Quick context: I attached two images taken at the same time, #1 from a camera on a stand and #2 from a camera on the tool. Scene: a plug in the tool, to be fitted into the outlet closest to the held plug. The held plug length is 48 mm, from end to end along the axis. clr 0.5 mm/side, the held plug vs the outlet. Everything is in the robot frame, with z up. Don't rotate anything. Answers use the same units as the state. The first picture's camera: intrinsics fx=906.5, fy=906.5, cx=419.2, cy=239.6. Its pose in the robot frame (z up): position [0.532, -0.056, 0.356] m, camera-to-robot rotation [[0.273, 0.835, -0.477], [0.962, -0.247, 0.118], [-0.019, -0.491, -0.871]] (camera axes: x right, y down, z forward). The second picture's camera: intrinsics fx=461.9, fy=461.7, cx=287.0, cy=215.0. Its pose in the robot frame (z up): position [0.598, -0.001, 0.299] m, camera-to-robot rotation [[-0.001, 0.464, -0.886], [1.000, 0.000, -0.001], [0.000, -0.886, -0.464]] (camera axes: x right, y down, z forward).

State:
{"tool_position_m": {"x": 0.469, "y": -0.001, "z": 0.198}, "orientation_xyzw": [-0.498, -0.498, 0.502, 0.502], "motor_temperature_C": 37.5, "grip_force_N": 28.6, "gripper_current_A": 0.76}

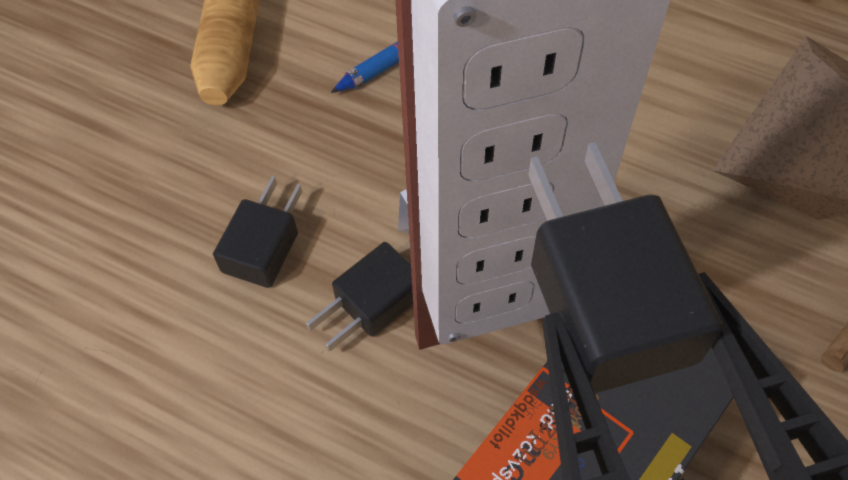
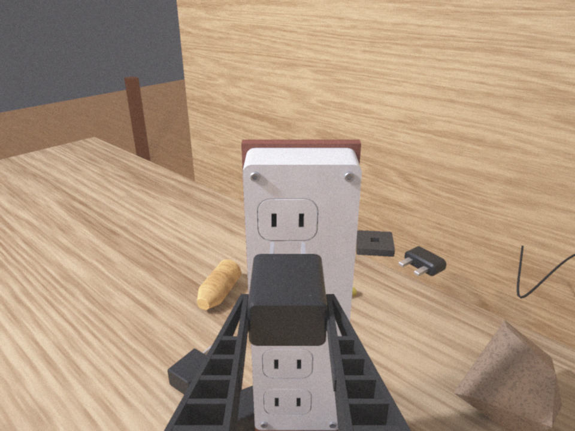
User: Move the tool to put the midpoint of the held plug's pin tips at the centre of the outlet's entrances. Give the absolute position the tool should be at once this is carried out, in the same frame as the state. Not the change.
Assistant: {"x": 0.444, "y": -0.001, "z": 0.198}

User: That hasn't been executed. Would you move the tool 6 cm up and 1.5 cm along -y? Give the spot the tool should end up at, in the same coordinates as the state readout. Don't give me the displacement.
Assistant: {"x": 0.469, "y": -0.016, "z": 0.258}
